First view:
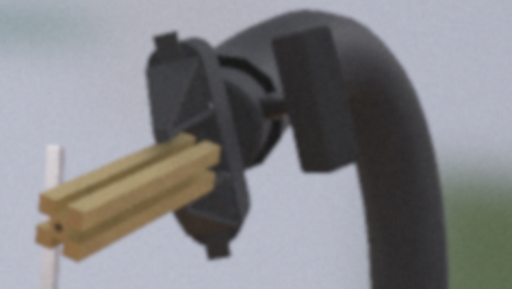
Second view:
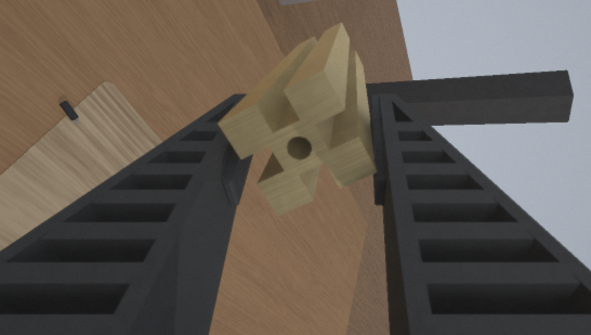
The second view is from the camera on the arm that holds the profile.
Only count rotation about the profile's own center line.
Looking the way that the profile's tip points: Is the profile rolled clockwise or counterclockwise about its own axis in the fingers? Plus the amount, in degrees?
26 degrees counterclockwise

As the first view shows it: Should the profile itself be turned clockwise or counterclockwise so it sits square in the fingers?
counterclockwise
